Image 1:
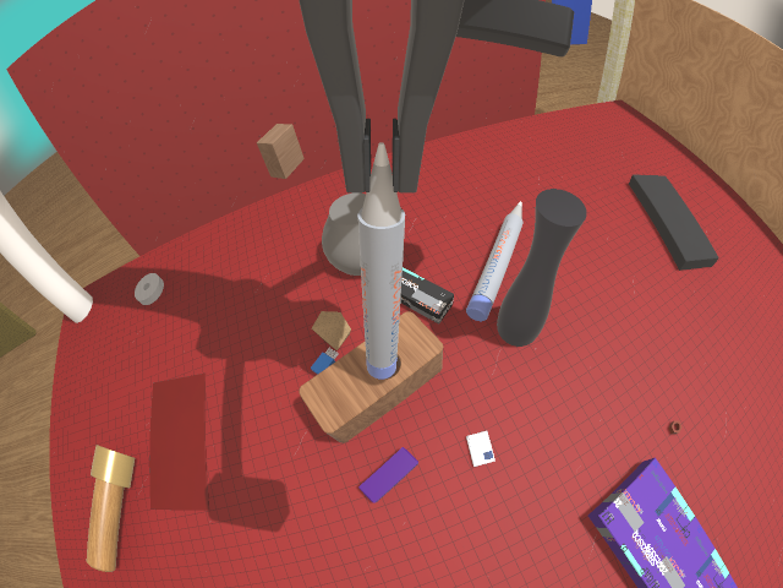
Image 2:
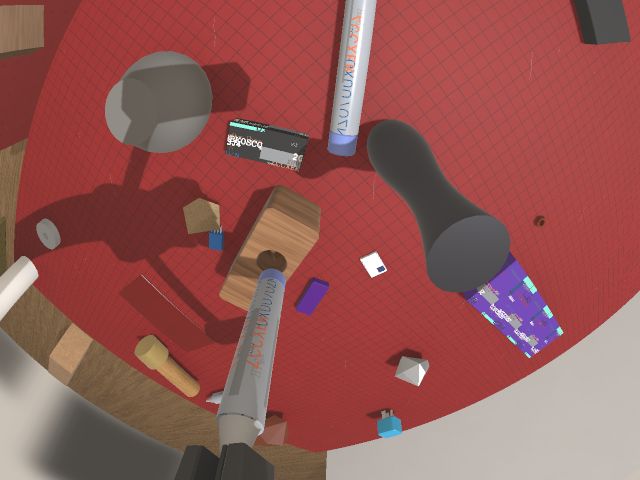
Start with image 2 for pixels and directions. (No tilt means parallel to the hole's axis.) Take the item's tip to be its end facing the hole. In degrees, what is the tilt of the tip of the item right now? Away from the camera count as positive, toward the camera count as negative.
+12°

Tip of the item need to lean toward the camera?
Yes

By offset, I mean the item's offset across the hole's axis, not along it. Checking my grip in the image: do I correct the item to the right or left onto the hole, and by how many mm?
Left, 3.7 mm

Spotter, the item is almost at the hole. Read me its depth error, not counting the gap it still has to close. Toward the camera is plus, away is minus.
-5.2 mm

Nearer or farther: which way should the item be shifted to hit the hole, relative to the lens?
Nearer

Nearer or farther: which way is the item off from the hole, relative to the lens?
Farther
